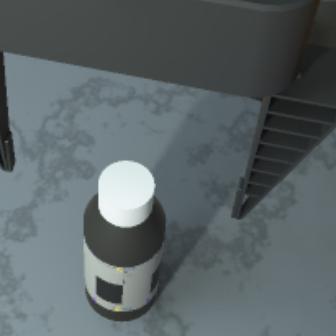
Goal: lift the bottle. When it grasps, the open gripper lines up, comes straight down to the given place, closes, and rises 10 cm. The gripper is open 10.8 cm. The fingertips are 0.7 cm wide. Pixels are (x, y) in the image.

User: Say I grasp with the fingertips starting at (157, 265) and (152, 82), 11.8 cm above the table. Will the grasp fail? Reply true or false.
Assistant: true
